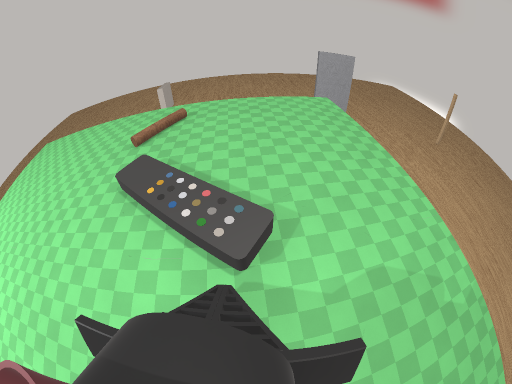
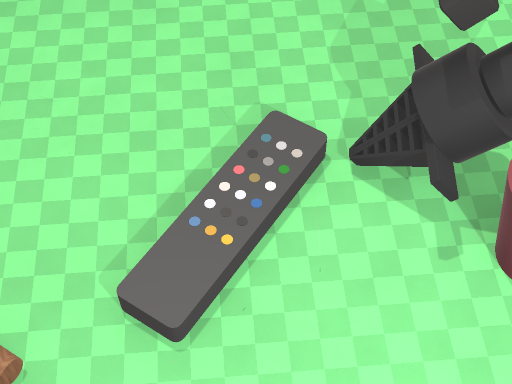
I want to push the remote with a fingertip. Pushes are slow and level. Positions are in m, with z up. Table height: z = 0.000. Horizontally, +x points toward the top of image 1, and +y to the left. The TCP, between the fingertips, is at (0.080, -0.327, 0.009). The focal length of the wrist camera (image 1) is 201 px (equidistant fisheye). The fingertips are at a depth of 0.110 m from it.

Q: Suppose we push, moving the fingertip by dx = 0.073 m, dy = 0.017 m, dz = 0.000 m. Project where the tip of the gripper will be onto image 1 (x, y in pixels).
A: (212, 203)

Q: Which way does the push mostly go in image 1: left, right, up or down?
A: up

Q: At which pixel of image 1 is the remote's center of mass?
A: (176, 197)

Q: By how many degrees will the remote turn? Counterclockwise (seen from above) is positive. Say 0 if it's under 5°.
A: 24

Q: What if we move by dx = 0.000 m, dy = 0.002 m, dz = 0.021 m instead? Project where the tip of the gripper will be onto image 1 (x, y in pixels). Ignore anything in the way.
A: (215, 278)

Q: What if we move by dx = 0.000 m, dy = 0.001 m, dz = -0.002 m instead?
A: (222, 291)
